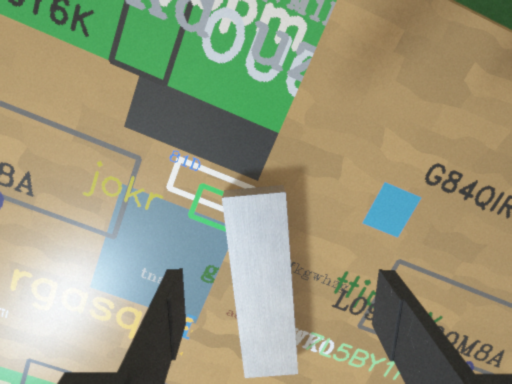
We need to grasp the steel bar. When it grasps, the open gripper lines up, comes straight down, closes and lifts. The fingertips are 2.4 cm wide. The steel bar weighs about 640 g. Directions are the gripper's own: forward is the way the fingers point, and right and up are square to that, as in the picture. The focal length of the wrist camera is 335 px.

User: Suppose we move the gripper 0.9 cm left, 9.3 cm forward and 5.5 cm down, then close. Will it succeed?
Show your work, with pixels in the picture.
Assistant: Open fingertips: (203, 285) and (306, 285)
Their height above the table: 0.6 cm
Way in: clear.
The fingers overlap it by 1.0 cm from their tips.
Width at the pads: 3.9 cm
Once gripped, the pads press on it head-on.
Weight: about 640 g
Center of mass: (263, 286), 0.0 cm horizontally from the middle of where it's gripped
The pads can hold that.
Answer: Yes.
